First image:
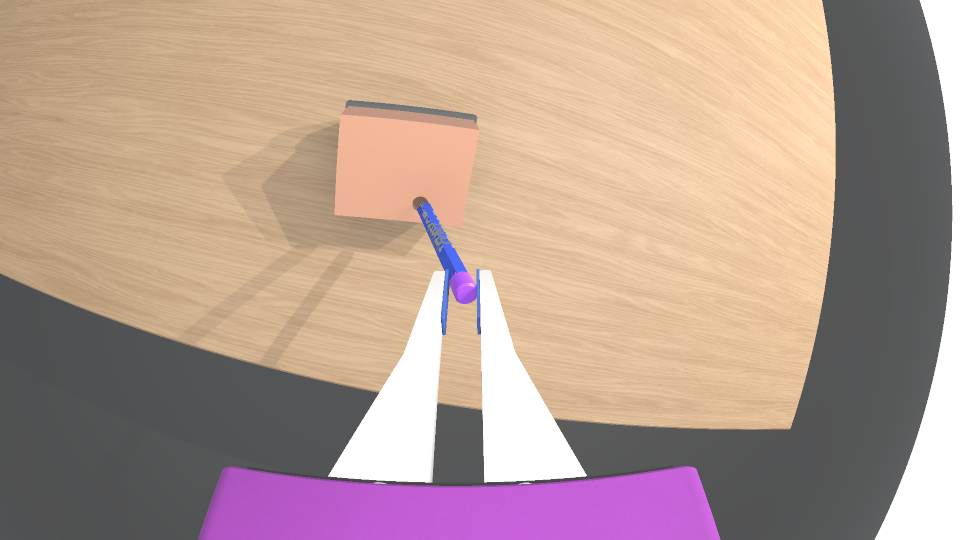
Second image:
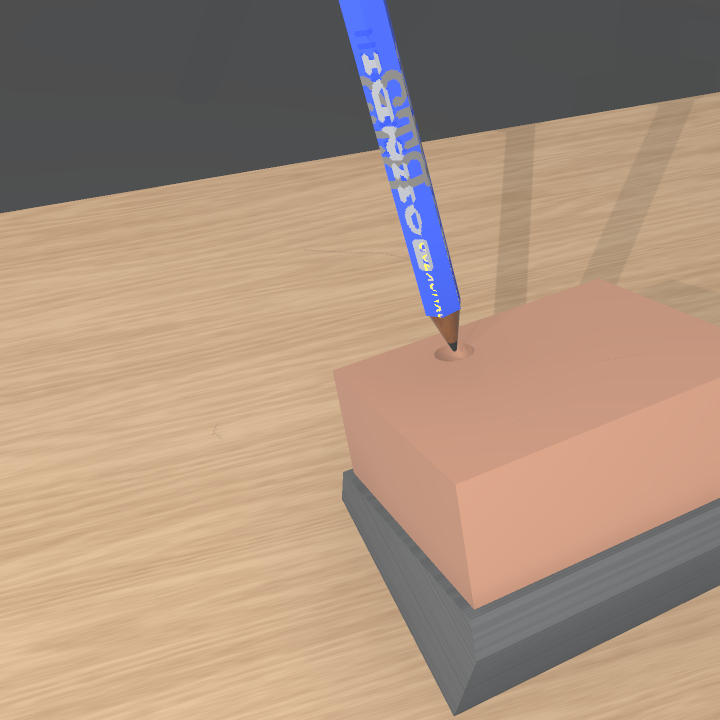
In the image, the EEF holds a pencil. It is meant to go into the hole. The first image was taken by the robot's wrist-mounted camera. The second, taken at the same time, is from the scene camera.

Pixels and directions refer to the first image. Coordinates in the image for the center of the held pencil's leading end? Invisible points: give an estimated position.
[421, 202]

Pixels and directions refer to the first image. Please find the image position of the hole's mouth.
[420, 204]

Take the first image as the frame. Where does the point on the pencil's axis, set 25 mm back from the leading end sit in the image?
[427, 215]

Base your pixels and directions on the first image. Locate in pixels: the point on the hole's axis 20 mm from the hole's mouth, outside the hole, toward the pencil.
[420, 216]

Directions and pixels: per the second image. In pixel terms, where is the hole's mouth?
[454, 352]

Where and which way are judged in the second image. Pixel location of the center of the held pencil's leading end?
[454, 350]

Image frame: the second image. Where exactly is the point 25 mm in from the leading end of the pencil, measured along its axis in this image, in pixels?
[433, 270]

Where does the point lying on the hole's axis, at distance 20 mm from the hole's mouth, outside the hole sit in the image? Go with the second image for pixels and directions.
[444, 283]

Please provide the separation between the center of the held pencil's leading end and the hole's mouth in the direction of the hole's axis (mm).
1 mm

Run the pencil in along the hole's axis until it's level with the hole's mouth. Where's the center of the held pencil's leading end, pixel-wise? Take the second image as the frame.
[455, 354]

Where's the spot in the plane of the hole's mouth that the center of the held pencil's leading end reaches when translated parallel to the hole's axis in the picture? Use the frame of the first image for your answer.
[421, 202]

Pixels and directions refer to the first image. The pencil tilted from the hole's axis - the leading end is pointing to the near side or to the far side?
Far side

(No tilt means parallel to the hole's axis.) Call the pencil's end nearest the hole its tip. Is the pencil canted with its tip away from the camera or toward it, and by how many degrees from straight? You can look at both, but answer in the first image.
Tip away from the camera, 3°

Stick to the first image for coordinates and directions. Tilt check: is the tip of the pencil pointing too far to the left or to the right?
left

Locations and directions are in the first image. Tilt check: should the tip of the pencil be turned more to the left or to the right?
right

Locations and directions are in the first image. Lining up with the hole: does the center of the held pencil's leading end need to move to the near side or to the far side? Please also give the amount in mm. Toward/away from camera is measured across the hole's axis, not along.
Far side, 1 mm
